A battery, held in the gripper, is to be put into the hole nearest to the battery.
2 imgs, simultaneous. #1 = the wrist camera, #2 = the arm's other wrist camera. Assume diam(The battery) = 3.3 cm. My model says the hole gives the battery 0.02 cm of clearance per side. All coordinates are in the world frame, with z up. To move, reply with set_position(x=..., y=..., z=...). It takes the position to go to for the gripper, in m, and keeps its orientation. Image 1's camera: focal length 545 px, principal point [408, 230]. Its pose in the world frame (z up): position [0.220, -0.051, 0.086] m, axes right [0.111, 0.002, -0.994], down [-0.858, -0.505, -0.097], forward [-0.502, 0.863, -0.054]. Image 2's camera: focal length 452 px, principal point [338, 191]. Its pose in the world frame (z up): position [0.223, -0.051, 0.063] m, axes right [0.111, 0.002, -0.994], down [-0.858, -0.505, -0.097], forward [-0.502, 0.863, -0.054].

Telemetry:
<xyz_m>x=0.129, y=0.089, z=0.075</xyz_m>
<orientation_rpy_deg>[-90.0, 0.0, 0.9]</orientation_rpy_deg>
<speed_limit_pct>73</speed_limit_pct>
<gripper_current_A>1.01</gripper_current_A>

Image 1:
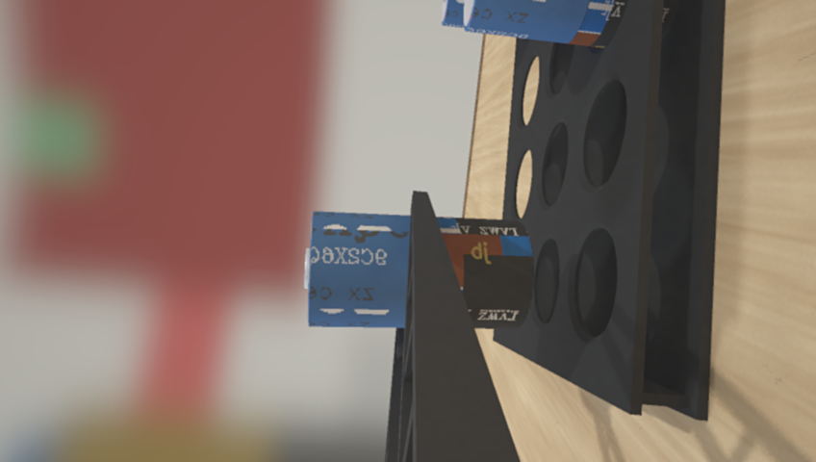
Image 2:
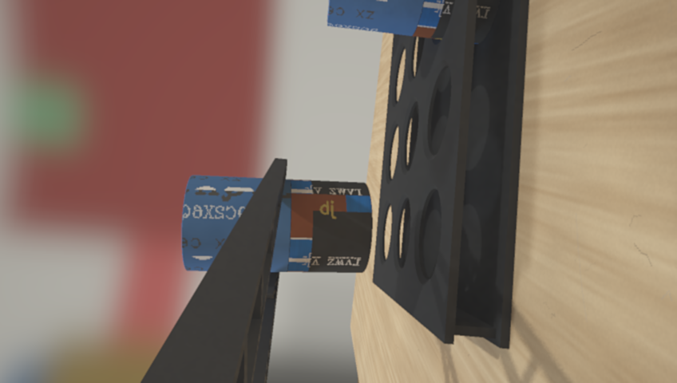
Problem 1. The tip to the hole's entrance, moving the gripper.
set_position(x=0.129, y=0.089, z=0.051)

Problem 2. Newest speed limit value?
73%

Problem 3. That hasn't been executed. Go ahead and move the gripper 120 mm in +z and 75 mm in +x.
set_position(x=0.204, y=0.089, z=0.195)
